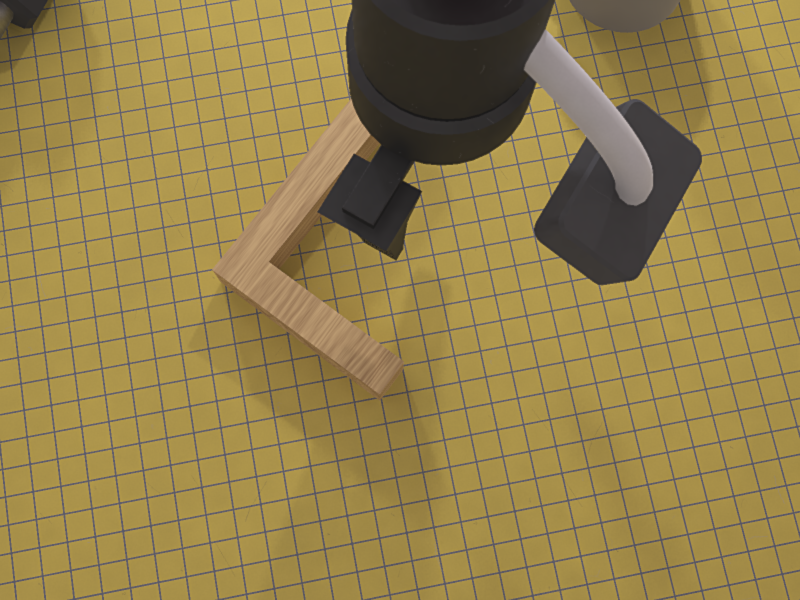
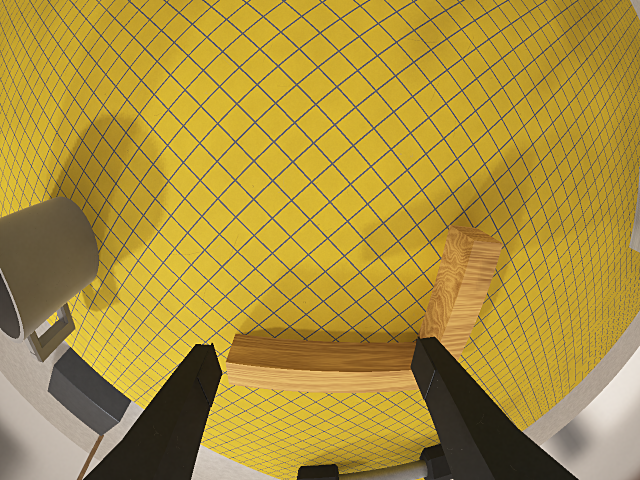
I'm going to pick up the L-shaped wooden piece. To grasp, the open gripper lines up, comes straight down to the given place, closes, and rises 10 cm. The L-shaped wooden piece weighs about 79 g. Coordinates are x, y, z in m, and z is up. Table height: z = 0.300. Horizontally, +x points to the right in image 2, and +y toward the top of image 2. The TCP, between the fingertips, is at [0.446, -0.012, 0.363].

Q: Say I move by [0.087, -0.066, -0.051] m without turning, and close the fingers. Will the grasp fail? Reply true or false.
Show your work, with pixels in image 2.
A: Open fingertips: [385, 372] and [479, 356]
Their height above the table: 0.012 m
Way in: a finger hits the L-shaped wooden piece at [388, 391].
Answer: true
